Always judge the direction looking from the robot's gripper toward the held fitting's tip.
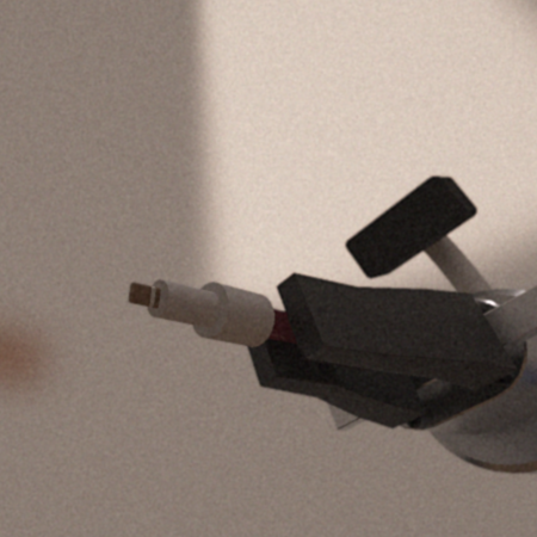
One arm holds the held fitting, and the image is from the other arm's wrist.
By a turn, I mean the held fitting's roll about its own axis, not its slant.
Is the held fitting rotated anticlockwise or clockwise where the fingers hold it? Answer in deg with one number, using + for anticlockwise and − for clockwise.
30.5

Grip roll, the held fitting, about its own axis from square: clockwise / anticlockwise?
Anticlockwise
